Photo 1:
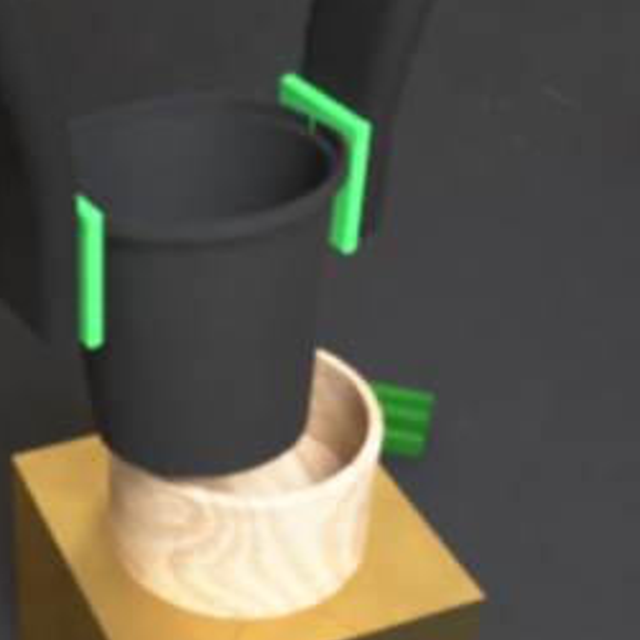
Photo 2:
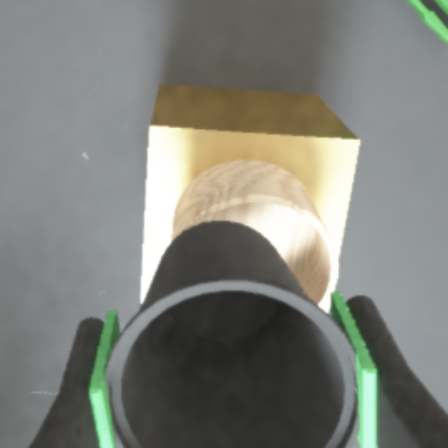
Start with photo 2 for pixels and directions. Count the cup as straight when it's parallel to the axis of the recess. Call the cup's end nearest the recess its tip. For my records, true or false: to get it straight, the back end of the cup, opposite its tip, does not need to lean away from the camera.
False
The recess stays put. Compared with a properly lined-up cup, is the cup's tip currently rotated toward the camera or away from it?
The tip is rotated 7.6° away from the camera.
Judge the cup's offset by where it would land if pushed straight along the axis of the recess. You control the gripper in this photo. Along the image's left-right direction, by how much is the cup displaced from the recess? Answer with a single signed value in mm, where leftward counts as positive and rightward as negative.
+7.8 mm
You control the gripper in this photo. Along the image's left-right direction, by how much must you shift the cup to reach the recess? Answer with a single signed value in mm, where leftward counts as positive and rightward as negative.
-7.8 mm
